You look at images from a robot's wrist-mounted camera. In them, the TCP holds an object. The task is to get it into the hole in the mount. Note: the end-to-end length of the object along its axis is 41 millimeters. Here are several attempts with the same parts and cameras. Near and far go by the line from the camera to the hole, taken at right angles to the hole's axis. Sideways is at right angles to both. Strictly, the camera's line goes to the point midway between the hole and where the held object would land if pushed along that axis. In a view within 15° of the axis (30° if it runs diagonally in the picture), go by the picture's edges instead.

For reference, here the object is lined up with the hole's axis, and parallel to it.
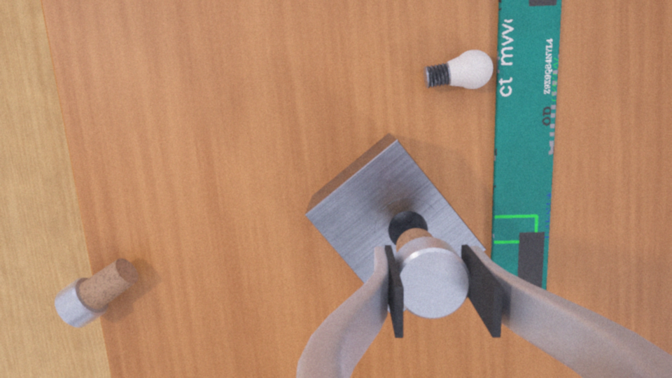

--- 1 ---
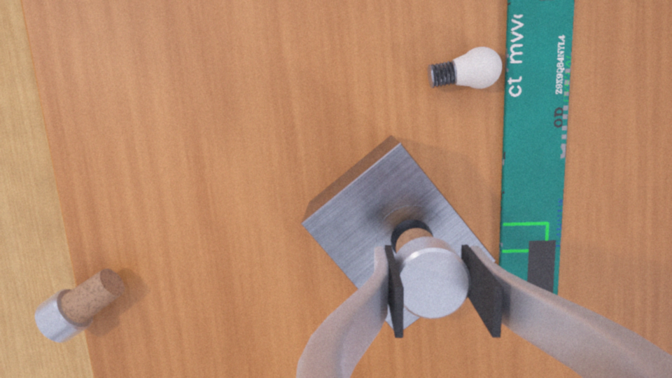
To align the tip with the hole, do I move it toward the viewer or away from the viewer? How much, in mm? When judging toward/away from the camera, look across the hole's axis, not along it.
0.0 mm

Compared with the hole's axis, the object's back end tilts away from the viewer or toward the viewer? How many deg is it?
0 deg
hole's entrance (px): x=412, y=240

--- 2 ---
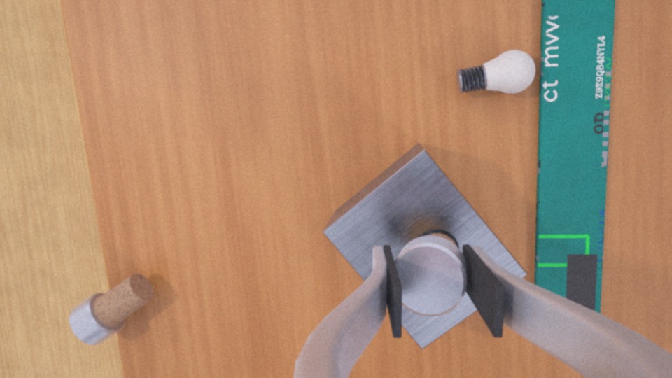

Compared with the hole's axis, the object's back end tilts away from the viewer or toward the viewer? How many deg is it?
6 deg toward
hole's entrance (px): x=437, y=250

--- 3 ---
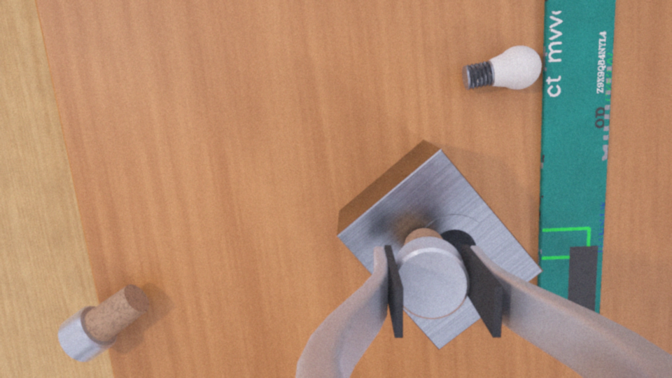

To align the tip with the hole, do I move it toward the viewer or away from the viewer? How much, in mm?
8.1 mm away
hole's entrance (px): x=454, y=251
